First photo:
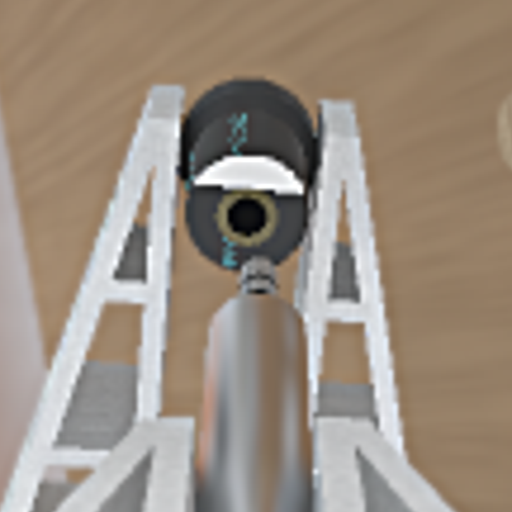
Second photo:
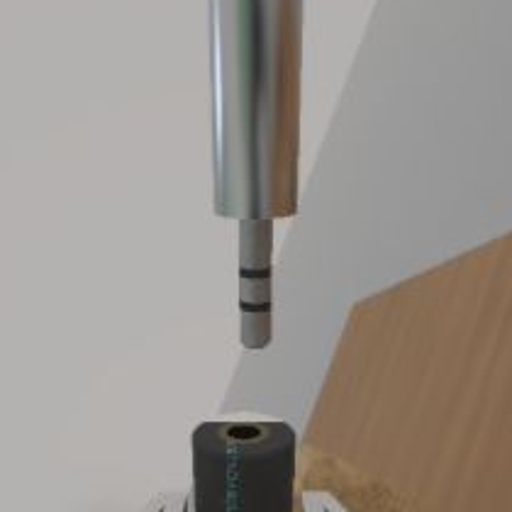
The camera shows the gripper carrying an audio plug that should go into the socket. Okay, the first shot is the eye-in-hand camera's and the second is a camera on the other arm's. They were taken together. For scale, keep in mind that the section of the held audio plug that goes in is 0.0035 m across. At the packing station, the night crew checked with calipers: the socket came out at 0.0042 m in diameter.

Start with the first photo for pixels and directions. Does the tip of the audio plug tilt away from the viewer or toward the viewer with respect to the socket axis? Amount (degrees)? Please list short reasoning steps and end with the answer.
Tip at x=259, y=272
30 mm back along its center line: x=256, y=429
If it were straight, that would be at x=259, y=429
The difference has a component of 0.1 px away from the viewer
At about 11.27 px/mm, that's 0.1 / 11.27 = 0.0 mm
Its rear end leans asin(0.0 / 30) = 0° that way
So: 0°

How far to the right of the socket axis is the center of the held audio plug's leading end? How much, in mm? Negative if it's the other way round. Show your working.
Tip at x=259, y=272, socket at x=247, y=216
Gap along the axis ≈ 11.2 mm
Pushed straight in, it lands at x=258, y=228
Its miss has a component of 12.0 px to the right
Scale that way ≈ 9.85 px/mm
Offset = 12.0 / 9.85 = 1.2 mm
So: +1.2

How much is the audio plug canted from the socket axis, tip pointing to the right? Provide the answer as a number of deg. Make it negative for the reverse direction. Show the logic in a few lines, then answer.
Tip at x=259, y=272
30 mm back along its center line: x=256, y=429
If it were straight, that would be at x=259, y=429
The difference has a component of 3.2 px to the left
At about 12.97 px/mm, that's 3.2 / 12.97 = 0.2 mm
Its rear end leans asin(0.2 / 30) = 0° that way
So: 0

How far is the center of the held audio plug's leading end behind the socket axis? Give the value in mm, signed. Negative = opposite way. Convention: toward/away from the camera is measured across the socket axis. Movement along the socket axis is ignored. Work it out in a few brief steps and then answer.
The first photo: tip at x=259, y=272, socket at x=247, y=216
The second photo: tip at x=255, y=345, socket at x=243, y=432
Let g be the gap along the axis, d the offset away from the first photo's camera, and s the offset to the right in the first photo
s ≈ 1.2 mm
In the first photo it looks 5.2 mm out along the axis: 0.36 g + 0.93 d - 0.01 s = 5.2
In the second photo it looks 9.7 mm out along the axis: 0.9 g - 0.43 d + 0.04 s = 9.7
Solving: g = 11.3 mm, d = 1.2 mm
So: +1.2
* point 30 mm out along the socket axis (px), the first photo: x=244, y=349
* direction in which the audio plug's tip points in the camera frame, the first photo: [0.02, -0.51, 0.86]
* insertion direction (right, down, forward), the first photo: [0.01, -0.51, 0.86]
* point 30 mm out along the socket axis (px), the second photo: x=243, y=158
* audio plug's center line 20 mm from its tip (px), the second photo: x=255, y=146
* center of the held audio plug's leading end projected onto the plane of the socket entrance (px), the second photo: x=254, y=436

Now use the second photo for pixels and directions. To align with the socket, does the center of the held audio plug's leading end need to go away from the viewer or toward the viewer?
away

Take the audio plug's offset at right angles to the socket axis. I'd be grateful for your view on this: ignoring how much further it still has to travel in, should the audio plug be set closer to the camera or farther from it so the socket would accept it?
farther
